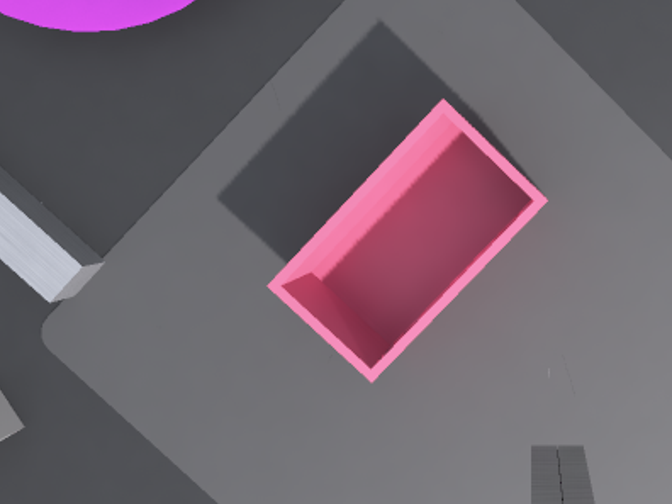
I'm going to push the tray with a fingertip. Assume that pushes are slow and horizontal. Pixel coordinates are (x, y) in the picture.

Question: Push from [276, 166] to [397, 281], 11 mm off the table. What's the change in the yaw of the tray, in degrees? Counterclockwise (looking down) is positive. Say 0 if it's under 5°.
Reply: 40
